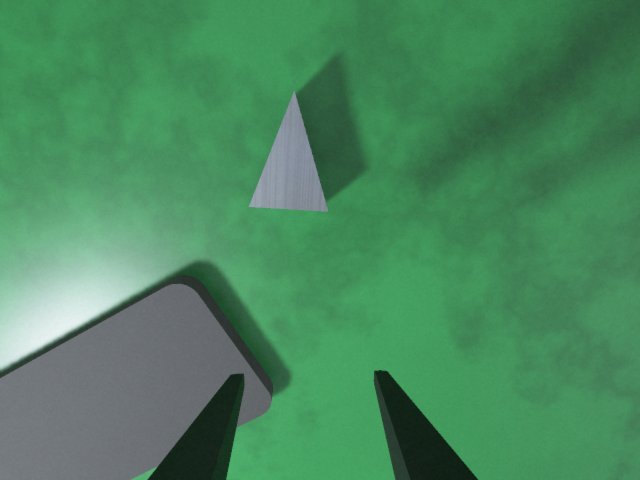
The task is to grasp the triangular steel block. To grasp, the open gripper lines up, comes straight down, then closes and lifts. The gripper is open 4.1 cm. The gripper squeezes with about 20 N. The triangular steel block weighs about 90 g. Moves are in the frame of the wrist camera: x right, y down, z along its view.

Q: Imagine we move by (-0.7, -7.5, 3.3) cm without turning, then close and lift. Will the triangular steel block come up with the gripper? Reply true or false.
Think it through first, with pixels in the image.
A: Open fingertips: (242, 161) and (345, 161)
Their height above the table: 0.6 cm
Way in: clear.
The fingers overlap it by 1.1 cm from their tips.
Width at the pads: 2.0 cm
Once gripped, the pads press on it about 20° from head-on.
Weight: about 90 g
Center of mass: (291, 169), 0.3 cm horizontally from the middle of where it's gripped
The pads can hold that.
Answer: true
